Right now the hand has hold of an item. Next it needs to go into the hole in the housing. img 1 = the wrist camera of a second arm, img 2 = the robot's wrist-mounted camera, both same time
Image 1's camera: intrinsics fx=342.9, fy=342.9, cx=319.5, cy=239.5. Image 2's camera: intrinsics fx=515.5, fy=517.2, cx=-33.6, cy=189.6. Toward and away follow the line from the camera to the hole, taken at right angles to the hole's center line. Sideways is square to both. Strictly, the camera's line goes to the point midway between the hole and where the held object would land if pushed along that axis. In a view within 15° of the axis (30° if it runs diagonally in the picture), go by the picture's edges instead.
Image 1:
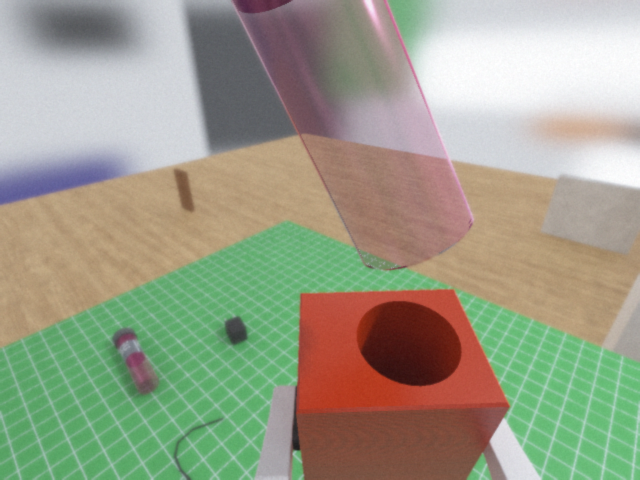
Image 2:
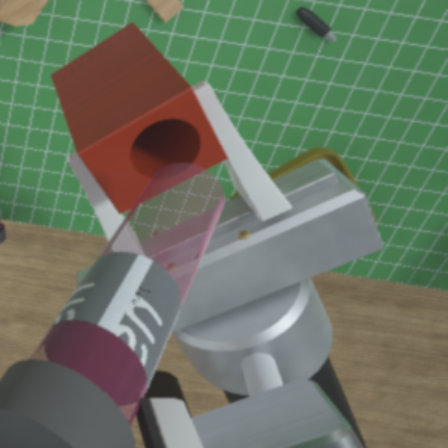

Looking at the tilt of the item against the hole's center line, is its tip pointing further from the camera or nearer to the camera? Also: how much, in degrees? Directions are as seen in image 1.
nearer, 10°
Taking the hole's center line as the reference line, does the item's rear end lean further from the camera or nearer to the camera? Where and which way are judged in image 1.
further
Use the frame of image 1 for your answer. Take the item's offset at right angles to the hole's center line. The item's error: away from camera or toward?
Away from the camera.
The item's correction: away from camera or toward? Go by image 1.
Toward the camera.
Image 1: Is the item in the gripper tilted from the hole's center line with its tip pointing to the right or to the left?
right
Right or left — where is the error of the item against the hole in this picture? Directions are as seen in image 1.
Left
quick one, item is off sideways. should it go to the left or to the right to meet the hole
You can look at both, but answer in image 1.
to the right
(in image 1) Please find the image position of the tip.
(416, 242)
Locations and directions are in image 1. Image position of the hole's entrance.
(407, 338)
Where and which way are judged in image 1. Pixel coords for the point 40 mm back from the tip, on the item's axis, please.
(330, 51)
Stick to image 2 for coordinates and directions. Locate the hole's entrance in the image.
(165, 150)
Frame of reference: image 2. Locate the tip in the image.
(186, 194)
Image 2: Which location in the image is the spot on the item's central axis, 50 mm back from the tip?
(138, 281)
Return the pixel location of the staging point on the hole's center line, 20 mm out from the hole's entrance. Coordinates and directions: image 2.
(183, 178)
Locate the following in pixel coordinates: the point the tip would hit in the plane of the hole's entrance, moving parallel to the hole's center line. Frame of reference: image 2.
(159, 149)
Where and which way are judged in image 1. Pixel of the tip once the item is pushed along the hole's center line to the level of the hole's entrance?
(399, 334)
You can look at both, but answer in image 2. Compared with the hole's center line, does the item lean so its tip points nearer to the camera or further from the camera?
further
